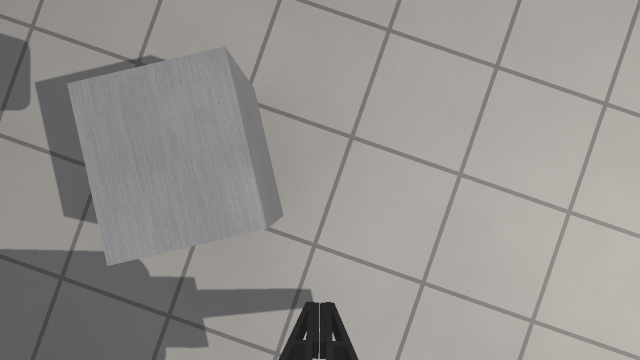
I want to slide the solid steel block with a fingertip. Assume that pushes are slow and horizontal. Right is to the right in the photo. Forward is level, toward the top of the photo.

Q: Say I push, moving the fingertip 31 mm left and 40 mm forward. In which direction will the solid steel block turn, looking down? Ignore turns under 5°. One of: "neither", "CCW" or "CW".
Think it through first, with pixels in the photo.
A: The push goes from (319, 310) to (237, 202).
In the photo, it goes mostly up.
The center of mass is at (194, 161). Projected to the push's height, it's at (206, 163).
The push's line passes through the center of mass.
Pushing up, through the center of mass, slides it with almost no turn.
Answer: neither
